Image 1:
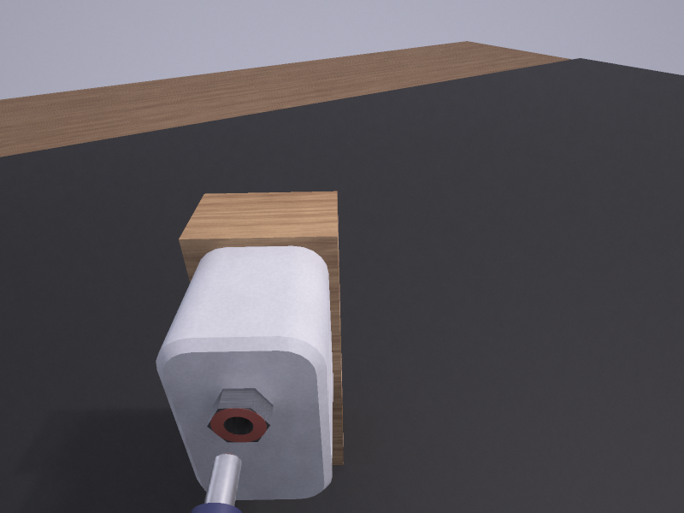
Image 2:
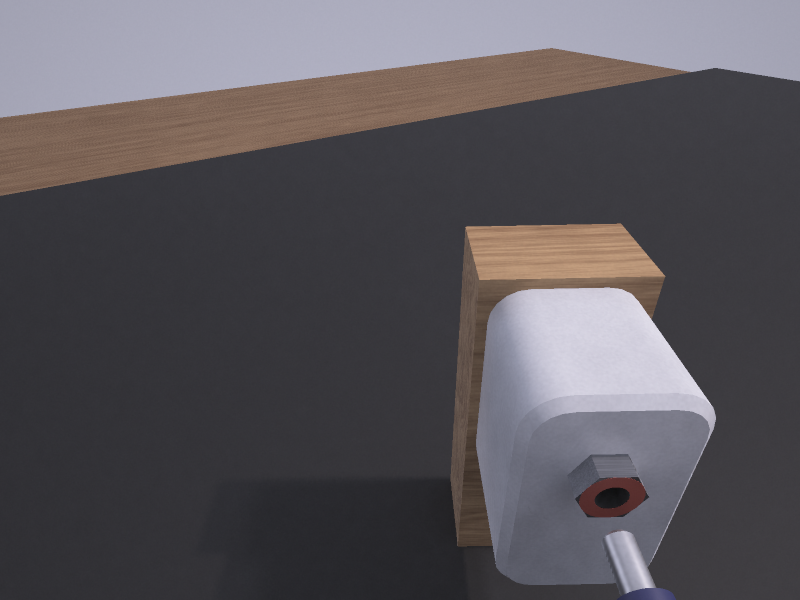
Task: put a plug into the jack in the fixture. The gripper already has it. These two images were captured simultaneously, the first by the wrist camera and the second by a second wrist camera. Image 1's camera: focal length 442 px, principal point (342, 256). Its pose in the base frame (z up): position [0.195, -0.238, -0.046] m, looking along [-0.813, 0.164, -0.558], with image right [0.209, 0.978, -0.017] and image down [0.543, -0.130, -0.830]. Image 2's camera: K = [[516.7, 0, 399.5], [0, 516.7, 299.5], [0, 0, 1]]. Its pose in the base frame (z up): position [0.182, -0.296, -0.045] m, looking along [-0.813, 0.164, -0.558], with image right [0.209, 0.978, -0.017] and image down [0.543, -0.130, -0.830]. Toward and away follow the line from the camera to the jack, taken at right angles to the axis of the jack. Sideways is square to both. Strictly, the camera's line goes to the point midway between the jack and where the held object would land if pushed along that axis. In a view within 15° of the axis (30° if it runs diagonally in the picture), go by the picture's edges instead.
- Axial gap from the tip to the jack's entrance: 6.2 mm
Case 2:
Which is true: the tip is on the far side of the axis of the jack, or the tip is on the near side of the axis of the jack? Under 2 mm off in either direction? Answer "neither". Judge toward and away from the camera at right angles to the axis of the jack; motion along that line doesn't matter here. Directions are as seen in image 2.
neither
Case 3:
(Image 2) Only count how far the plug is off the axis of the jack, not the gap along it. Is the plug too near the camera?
No
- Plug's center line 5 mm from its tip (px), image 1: (223, 482)
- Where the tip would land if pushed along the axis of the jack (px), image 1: (234, 430)
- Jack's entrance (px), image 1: (238, 425)
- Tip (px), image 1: (228, 458)
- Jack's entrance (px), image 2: (612, 498)
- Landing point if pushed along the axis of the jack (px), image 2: (603, 503)
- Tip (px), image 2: (616, 535)
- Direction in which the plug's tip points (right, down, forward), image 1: [-0.03, -0.56, 0.83]
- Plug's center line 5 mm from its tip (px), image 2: (627, 564)
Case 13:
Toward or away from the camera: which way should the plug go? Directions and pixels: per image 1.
Toward the camera
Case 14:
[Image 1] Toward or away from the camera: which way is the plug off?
Away from the camera
